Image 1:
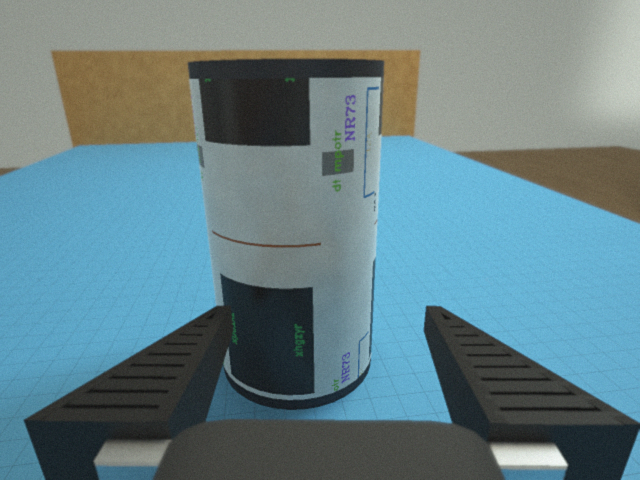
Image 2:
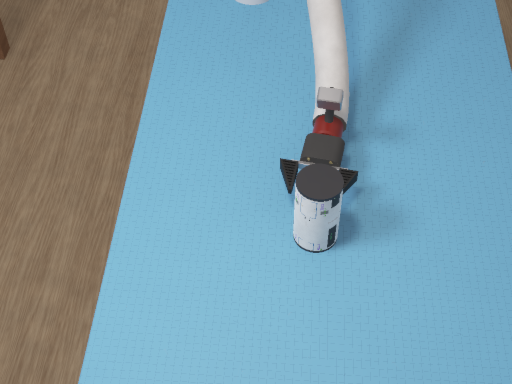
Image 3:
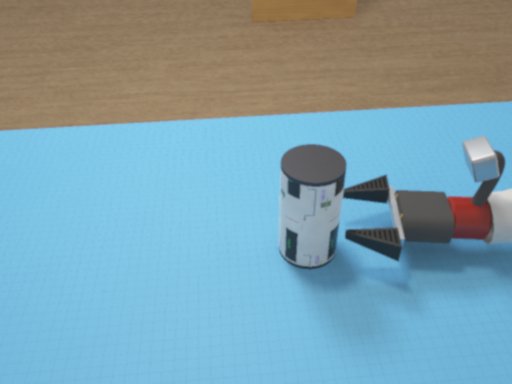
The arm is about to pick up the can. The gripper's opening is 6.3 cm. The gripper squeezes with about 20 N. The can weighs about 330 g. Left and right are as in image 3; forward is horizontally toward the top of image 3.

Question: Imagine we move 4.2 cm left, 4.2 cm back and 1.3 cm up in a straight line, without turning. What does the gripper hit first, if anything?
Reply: The can
